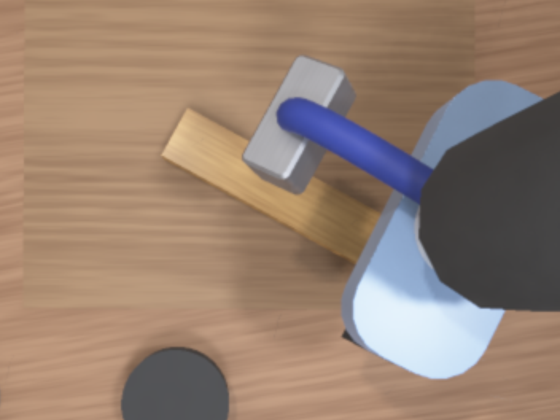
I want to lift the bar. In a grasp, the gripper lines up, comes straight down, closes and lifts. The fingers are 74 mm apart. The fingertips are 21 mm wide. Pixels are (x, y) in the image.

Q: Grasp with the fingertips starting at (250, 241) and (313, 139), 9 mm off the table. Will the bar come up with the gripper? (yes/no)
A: yes
